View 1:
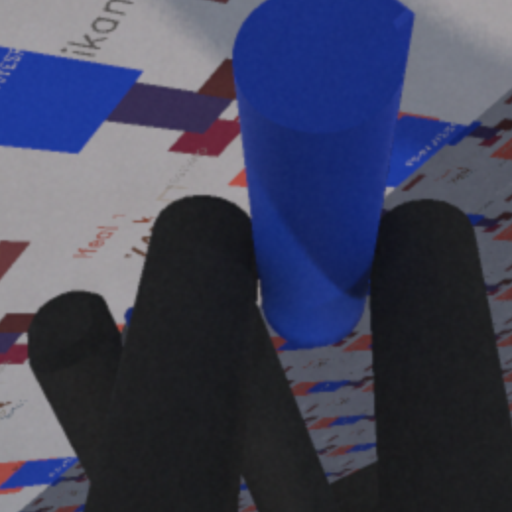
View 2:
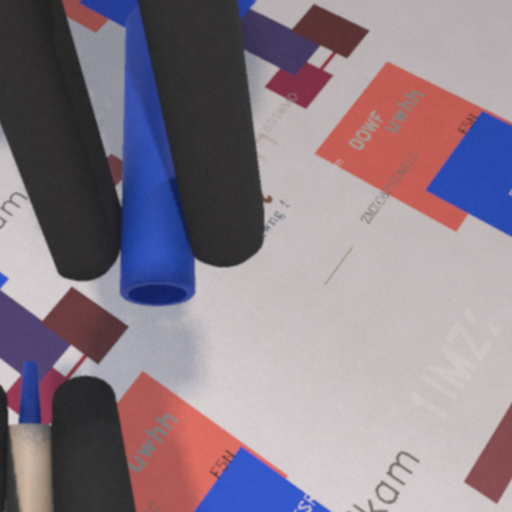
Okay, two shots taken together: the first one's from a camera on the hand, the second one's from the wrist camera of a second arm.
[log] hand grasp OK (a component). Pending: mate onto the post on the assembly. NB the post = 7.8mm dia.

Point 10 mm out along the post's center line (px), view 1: (118, 294)
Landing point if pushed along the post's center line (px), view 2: (159, 352)
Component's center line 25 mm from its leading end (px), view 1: (315, 210)
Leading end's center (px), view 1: (313, 297)
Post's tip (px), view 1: (134, 315)
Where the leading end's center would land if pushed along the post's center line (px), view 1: (315, 316)
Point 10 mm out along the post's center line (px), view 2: (31, 304)
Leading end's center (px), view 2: (157, 294)
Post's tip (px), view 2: (30, 362)
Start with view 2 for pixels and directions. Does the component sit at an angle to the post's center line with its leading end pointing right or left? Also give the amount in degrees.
3° left
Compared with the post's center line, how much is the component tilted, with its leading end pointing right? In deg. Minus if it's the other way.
-3
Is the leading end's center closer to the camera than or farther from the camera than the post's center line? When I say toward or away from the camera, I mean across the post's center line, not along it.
Closer
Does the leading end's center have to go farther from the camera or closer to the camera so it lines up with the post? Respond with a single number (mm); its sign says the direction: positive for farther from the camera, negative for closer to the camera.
7.2
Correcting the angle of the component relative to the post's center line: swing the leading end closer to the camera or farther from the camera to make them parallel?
Farther
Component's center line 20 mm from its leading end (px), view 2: (157, 181)
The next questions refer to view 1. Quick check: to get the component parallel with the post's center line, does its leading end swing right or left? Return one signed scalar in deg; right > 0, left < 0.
1
